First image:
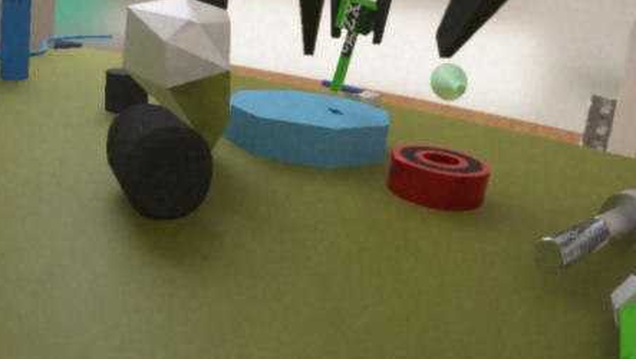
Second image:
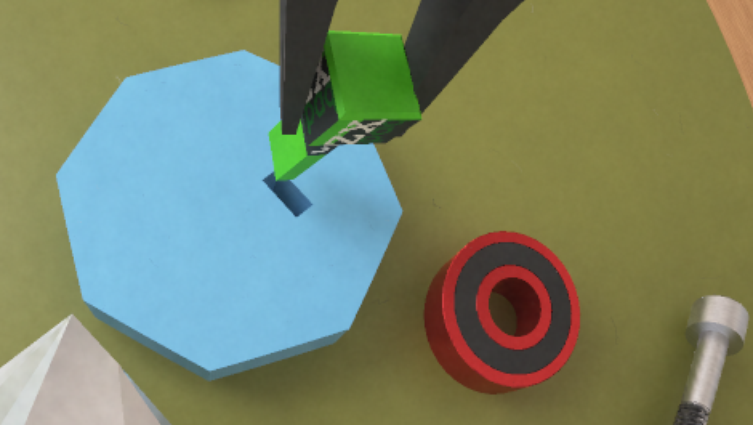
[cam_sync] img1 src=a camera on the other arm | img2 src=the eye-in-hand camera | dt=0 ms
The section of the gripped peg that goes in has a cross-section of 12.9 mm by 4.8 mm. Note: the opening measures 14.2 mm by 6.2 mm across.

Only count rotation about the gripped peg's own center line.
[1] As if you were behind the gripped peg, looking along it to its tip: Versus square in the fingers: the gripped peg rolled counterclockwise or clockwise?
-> Counterclockwise
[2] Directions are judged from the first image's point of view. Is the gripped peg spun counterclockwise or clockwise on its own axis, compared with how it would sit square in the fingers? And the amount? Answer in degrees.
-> Counterclockwise, 7.3°
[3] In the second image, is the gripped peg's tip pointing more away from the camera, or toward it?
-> Away
